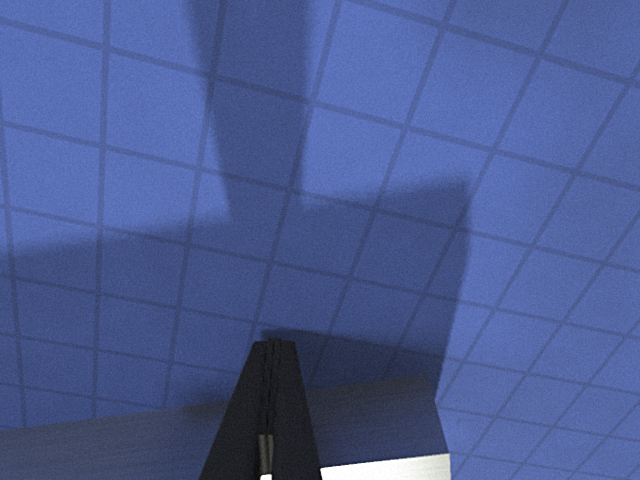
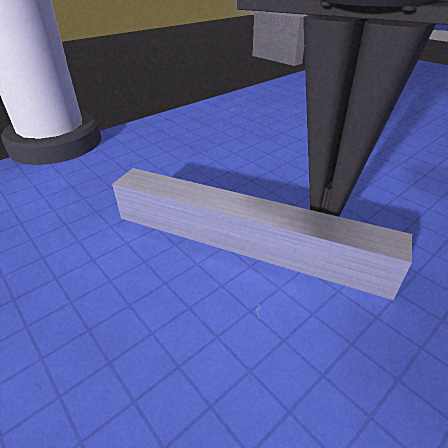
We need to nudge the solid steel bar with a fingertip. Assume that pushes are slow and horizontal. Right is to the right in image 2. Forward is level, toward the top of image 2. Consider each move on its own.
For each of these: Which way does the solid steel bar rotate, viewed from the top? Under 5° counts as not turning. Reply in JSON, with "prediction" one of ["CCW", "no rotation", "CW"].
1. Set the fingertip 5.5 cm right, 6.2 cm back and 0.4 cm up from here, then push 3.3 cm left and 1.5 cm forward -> {"prediction": "no rotation"}
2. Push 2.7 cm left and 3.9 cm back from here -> {"prediction": "CW"}
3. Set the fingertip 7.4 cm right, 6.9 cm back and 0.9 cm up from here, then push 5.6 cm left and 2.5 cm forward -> {"prediction": "no rotation"}
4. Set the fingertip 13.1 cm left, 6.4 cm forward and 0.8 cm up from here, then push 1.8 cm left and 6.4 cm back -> {"prediction": "CCW"}
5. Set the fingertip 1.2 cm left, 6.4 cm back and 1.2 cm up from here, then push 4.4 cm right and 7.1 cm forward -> {"prediction": "CCW"}
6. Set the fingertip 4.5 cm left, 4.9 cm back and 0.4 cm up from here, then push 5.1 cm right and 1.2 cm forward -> {"prediction": "CCW"}
